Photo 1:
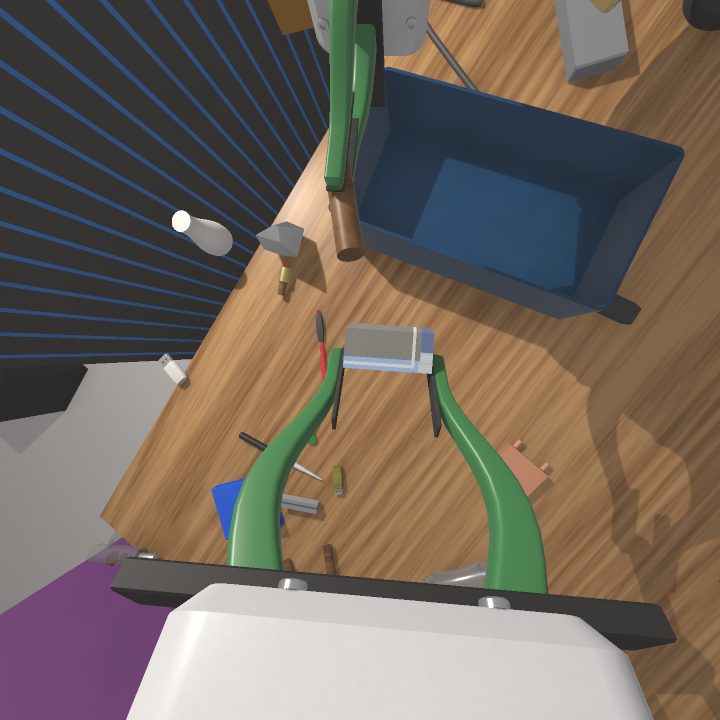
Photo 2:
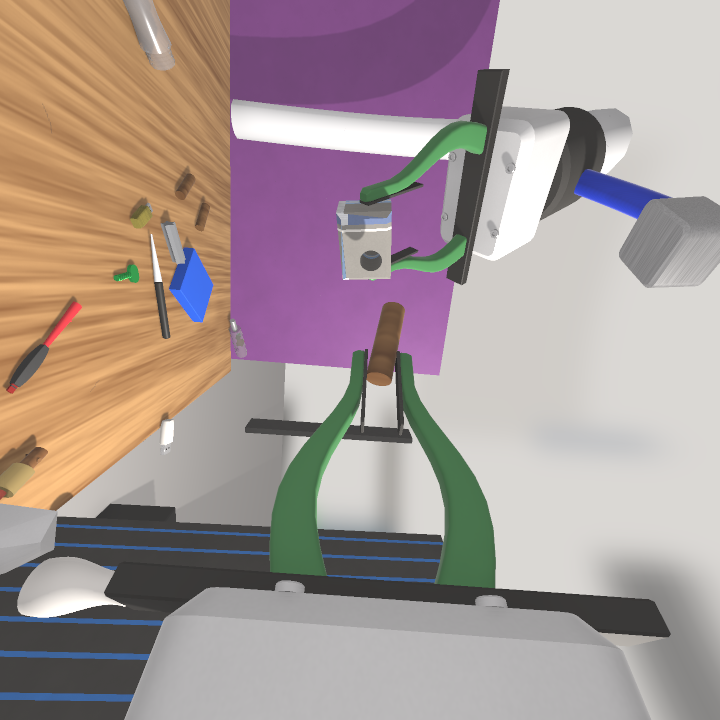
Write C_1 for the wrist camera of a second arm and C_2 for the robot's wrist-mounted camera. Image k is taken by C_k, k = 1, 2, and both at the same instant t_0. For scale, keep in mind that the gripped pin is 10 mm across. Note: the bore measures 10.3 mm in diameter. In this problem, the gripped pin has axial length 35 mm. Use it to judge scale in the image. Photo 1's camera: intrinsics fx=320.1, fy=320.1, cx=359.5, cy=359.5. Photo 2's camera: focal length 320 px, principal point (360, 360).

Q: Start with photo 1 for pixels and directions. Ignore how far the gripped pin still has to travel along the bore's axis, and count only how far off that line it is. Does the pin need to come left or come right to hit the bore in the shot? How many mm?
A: Right, 10.9 mm
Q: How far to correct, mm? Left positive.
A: -10.9 mm
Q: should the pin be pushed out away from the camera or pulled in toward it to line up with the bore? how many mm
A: pushed out away from the camera, 9.7 mm
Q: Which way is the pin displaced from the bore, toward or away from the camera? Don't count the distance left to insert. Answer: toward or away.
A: toward
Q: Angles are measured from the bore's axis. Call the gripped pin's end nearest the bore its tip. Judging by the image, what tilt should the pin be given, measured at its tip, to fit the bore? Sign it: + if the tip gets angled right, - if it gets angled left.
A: -12°
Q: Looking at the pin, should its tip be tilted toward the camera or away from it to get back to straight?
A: away
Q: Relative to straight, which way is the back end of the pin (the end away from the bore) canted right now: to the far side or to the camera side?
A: Far side
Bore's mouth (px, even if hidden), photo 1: (375, 326)
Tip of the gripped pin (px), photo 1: (350, 254)
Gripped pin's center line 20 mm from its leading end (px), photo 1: (343, 205)
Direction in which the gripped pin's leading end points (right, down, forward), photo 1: [0.14, 0.97, -0.17]
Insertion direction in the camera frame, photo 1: [-0.07, 1.00, 0.01]
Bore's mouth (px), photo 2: (370, 261)
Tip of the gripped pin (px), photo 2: (393, 309)
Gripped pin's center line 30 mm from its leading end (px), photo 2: (380, 368)
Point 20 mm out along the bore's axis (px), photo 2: (369, 284)
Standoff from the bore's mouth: 23.9 mm
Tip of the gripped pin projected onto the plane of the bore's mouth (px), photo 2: (392, 280)
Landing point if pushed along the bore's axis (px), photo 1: (346, 321)
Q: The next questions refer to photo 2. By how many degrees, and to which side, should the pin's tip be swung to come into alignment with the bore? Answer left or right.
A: 10 degrees, left
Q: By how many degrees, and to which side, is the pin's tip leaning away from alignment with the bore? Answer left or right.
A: 10 degrees, right
